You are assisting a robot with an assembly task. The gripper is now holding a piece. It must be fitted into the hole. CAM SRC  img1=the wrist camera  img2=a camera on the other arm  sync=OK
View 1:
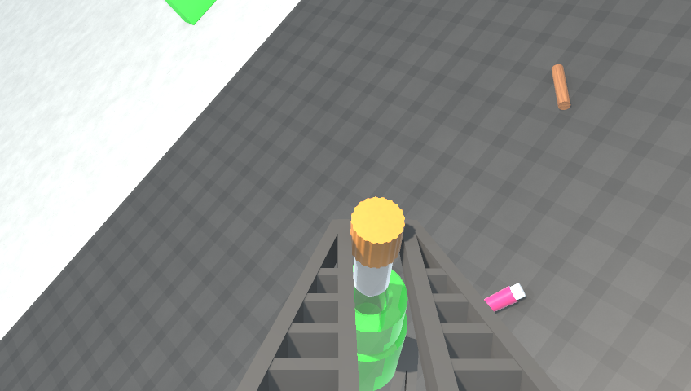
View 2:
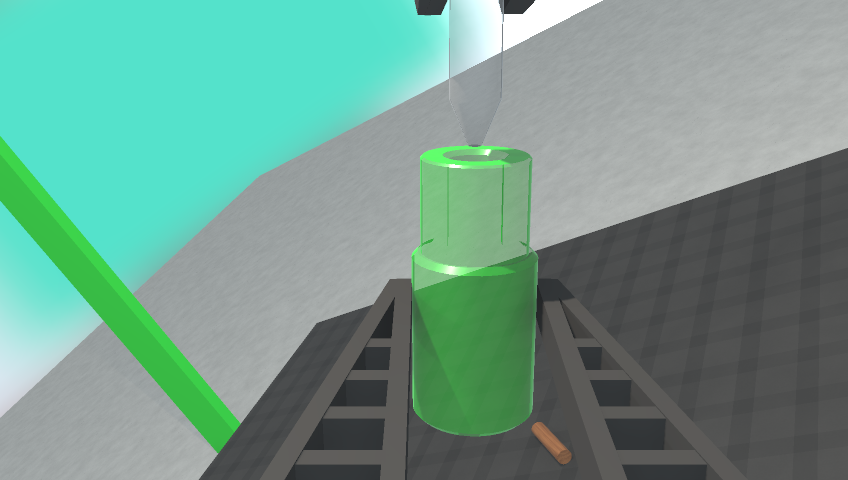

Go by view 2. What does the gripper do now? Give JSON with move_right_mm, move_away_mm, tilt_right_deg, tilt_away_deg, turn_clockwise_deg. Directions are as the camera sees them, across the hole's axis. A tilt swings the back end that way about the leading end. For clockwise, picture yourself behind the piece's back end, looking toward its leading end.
{"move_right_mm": 0.2, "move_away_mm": -0.1, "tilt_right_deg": 0, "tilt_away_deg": 0, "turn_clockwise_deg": 0}
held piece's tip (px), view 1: [369, 292]
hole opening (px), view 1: [369, 295]
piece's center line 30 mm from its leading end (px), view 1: [376, 231]
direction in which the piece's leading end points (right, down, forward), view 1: [-0.02, 0.53, 0.85]
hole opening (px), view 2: [475, 155]
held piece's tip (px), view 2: [474, 145]
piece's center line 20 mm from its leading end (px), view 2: [476, 18]
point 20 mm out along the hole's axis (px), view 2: [477, 28]
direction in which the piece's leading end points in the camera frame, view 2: [0.00, 0.96, 0.29]
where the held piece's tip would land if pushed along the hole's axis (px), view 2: [474, 154]
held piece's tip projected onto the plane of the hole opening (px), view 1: [369, 295]
